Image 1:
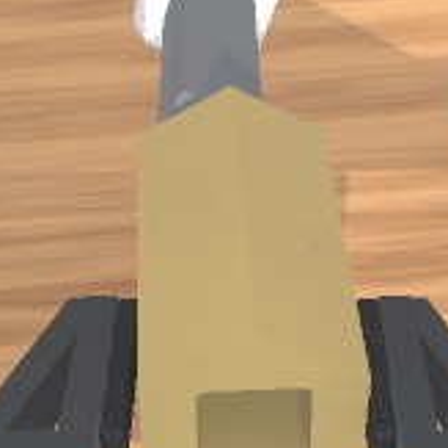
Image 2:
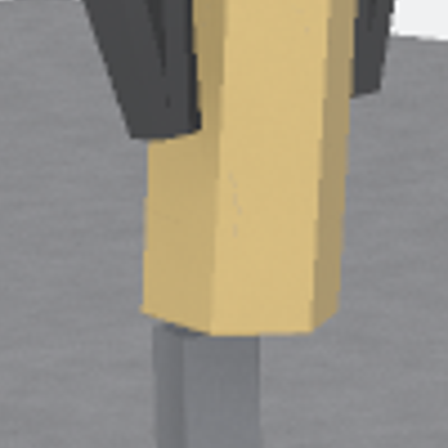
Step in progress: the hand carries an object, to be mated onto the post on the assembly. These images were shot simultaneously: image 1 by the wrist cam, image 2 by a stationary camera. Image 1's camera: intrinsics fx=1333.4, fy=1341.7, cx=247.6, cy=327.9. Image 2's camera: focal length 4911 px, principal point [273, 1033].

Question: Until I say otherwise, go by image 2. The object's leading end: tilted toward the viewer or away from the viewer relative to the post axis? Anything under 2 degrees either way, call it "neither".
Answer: neither
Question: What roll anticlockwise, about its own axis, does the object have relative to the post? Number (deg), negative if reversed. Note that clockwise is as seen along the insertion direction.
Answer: +19
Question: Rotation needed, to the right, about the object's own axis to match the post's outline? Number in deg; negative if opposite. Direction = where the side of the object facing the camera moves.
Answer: -19
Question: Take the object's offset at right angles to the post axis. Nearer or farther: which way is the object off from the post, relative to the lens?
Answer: Nearer
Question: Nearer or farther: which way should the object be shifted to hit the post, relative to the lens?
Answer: Farther
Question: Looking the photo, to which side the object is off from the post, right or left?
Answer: Right
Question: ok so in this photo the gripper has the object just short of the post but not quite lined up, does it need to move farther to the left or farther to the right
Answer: farther to the left
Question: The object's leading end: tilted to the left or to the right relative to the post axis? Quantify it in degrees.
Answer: left, 4 degrees
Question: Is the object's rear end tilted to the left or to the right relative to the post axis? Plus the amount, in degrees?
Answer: right, 4 degrees
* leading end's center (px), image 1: [230, 175]
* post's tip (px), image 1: [209, 140]
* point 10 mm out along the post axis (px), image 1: [209, 190]
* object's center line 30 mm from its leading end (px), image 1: [248, 366]
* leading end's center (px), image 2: [240, 314]
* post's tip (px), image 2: [205, 326]
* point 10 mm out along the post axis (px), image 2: [202, 238]
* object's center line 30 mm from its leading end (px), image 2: [253, 46]
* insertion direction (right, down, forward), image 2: [0.02, 0.94, 0.35]
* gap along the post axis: 1.5 mm
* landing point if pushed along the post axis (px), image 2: [240, 327]
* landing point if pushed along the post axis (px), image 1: [230, 168]
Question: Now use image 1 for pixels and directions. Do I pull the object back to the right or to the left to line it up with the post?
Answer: left
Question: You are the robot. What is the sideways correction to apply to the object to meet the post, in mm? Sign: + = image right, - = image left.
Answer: -2.2 mm
